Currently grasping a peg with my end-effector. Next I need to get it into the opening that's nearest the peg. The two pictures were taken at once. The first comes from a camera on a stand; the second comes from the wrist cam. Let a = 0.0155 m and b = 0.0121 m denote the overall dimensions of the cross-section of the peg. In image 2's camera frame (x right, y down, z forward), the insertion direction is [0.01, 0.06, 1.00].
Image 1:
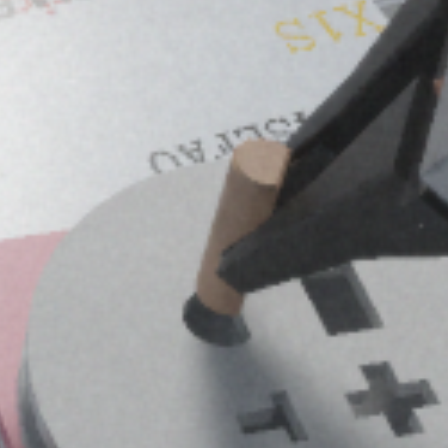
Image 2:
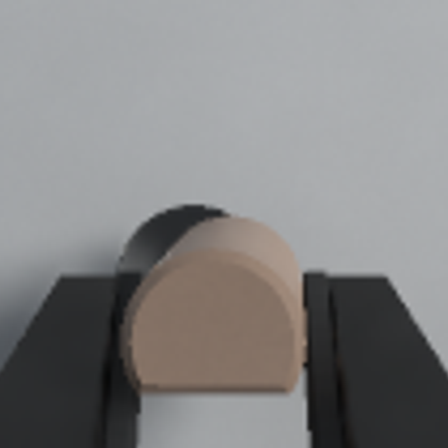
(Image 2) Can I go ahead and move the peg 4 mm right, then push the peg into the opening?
No. That move goes the wrong way. Roll the peg 35° counterclockwise, as seen from its rear end. Move the peg 4 mm left. Then slide it straight in.
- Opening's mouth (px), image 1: [219, 317]
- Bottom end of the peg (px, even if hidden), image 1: [226, 291]
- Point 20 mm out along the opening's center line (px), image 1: [235, 260]
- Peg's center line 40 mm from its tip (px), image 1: [261, 178]
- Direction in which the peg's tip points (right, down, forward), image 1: [-0.06, 0.69, 0.72]
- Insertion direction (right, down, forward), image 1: [-0.05, 0.72, 0.69]
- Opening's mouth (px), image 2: [193, 283]
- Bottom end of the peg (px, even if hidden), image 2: [231, 285]
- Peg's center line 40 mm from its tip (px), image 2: [215, 333]
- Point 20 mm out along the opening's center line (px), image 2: [188, 298]
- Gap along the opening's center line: 4 mm
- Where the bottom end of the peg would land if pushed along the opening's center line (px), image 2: [231, 282]
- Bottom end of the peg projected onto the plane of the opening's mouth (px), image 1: [223, 304]
